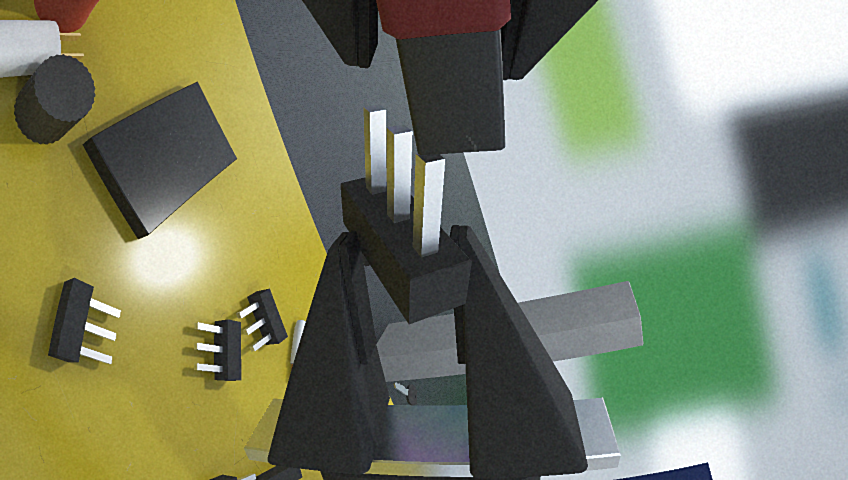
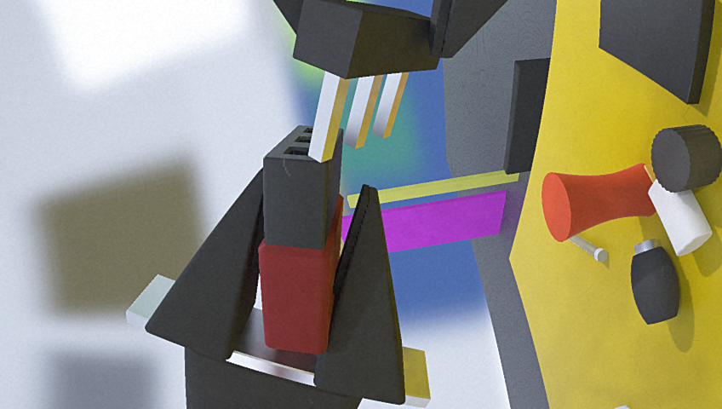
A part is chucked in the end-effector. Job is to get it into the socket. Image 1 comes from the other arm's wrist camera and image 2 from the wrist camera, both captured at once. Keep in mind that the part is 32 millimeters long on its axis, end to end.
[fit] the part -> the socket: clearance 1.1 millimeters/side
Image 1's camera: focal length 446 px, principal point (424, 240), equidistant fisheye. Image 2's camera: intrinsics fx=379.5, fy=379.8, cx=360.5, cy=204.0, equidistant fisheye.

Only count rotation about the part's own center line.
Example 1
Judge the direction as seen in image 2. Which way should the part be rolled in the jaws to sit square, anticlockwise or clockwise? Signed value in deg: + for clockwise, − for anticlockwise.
-33
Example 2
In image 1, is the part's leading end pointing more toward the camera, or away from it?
toward
